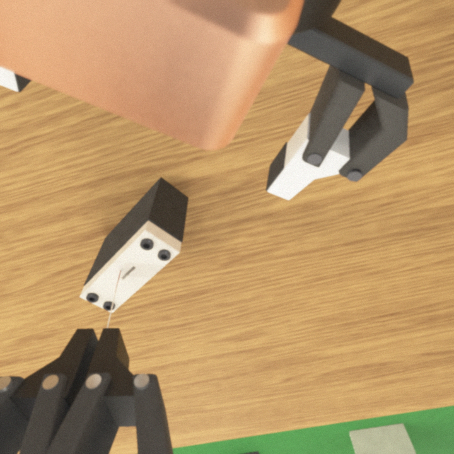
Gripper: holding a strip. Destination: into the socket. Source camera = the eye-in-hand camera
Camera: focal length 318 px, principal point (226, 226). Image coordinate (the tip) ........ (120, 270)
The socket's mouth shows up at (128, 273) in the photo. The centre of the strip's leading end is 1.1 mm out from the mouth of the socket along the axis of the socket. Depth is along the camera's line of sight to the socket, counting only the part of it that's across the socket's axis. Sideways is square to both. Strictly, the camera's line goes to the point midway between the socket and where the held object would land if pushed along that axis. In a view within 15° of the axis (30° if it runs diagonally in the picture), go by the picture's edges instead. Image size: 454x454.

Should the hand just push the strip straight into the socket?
No. Tilt the strip's back end 4° left, pivoting on its tip. Roll it 22° clockwise, as seen from its back end. Shift the strip 4 mm right and 1 mm away from the camera. Then guide it straight in.
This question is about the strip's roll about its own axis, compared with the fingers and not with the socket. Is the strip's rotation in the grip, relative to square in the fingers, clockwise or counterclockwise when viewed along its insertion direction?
Clockwise
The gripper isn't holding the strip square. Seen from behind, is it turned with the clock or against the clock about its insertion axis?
It's turned with the clock.
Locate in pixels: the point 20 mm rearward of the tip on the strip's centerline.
(112, 304)
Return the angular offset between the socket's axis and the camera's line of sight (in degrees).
46
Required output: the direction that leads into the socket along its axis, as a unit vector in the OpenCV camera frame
[-0.03, -0.59, 0.81]
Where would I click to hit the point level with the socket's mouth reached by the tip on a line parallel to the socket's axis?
(120, 269)
